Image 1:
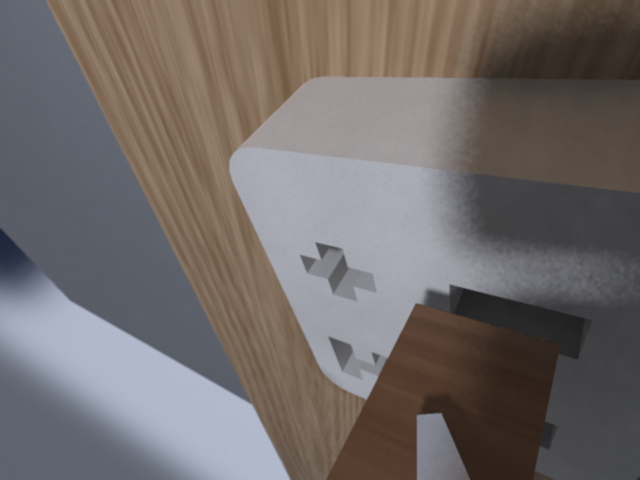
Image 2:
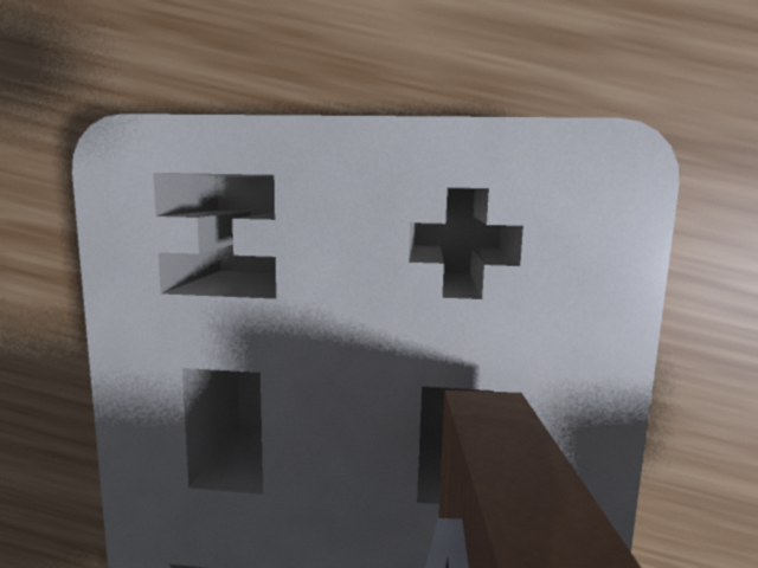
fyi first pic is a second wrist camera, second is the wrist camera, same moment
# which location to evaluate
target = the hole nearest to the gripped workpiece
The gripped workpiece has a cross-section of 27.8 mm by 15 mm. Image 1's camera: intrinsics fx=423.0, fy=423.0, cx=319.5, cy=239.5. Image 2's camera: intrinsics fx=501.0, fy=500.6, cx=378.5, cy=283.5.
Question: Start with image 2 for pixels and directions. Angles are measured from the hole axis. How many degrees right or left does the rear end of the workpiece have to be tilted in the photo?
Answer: 5.2° left.

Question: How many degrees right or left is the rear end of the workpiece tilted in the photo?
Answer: 5.2° right.

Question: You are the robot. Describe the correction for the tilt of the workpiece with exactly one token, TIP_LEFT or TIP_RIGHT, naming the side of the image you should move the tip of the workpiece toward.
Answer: TIP_RIGHT

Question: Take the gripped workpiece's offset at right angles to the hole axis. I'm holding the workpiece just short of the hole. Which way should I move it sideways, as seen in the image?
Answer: Left.

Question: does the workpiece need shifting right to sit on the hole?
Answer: no

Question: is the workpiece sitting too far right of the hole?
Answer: yes

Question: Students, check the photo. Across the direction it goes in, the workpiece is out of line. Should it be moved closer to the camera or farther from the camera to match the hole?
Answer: Farther
